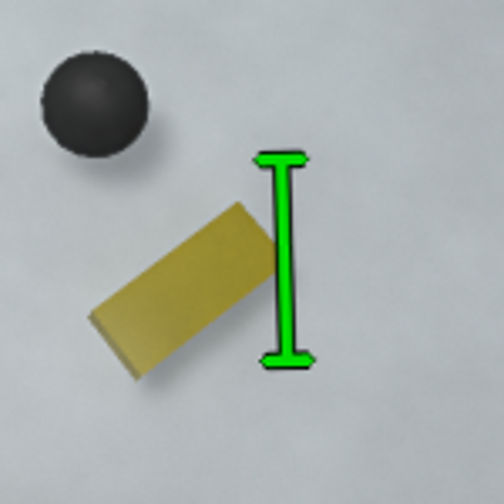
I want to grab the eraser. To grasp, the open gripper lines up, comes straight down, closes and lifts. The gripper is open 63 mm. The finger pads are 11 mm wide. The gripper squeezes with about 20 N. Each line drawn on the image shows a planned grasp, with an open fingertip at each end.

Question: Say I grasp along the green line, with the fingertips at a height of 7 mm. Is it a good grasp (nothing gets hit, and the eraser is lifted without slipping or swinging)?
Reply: No
